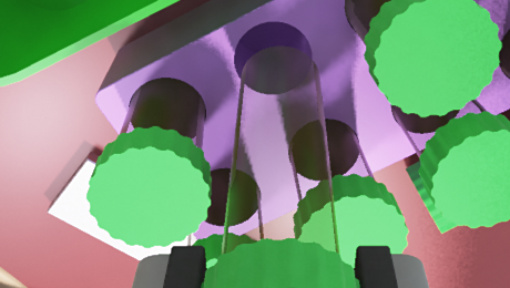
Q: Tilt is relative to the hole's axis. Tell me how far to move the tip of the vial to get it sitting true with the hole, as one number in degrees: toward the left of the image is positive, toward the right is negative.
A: 7°
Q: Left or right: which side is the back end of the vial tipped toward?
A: Left
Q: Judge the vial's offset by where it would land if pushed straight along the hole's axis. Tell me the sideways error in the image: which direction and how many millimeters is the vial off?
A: Right, 1.0 mm
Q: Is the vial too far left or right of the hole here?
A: right
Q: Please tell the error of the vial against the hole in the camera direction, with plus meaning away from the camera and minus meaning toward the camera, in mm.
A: +3.8 mm
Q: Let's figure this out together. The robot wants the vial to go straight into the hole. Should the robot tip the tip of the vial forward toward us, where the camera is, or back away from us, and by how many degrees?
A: Back away from us, 8 degrees.
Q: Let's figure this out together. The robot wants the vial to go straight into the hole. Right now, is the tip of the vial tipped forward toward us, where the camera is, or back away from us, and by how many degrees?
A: Forward toward us, 8 degrees.
